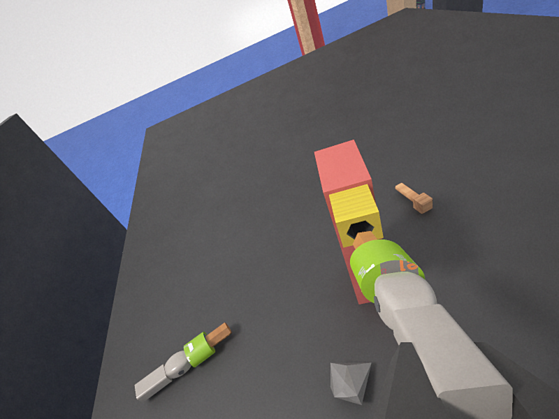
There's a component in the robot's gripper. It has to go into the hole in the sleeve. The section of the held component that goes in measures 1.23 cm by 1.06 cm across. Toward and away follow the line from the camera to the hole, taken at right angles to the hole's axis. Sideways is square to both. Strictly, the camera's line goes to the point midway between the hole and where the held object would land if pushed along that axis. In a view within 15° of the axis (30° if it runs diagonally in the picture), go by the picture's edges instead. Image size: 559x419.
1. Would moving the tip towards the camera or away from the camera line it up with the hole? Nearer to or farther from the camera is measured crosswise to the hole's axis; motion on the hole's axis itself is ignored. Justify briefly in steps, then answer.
Tip at (365, 241), hole at (360, 230)
Gap along the axis ≈ 18.7 mm
Pushed straight in, it lands at (356, 216)
Its miss has a component of 14.9 px towards the camera
Scale that way ≈ 1.3 px/mm
Offset = 14.9 / 1.3 = 11.5 mm
Final answer: Away
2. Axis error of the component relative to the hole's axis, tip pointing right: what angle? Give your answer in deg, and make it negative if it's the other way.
-6
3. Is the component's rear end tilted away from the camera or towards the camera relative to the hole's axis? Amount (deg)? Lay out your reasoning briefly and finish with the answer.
If it were straight, the component would be seen about 49° from end-on
It's seen about 25° from end-on
Its rear end leans 49 - 25 = 24° towards the camera, so its tip points away from the camera
Final answer: Towards, 24°
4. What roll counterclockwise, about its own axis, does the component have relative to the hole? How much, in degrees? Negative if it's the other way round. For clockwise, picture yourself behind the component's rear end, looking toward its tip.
-9
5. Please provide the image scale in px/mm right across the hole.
1.9
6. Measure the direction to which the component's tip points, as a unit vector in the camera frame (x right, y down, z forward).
[0.03, -0.27, 0.96]
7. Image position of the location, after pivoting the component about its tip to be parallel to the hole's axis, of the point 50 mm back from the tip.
(398, 343)
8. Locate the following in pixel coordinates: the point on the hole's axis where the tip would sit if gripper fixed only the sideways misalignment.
(368, 256)
